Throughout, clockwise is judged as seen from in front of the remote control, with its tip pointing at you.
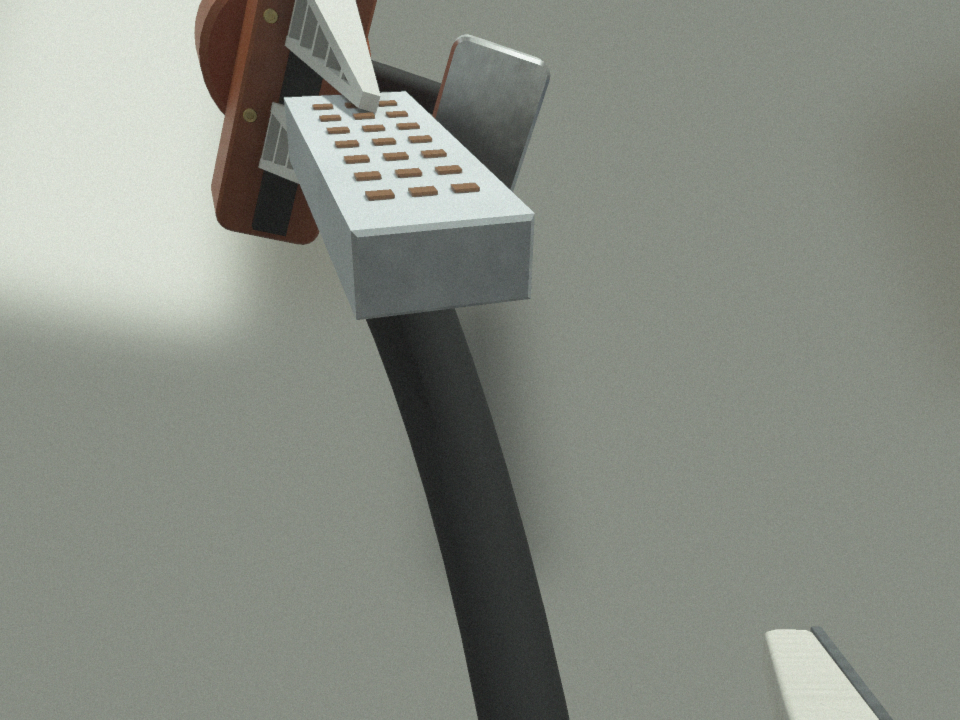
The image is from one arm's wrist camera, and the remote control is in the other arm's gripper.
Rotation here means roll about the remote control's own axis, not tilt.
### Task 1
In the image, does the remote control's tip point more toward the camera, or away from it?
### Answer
toward
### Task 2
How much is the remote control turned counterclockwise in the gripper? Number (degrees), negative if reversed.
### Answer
+18
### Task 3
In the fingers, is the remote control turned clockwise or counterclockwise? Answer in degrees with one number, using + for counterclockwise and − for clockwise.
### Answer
+18
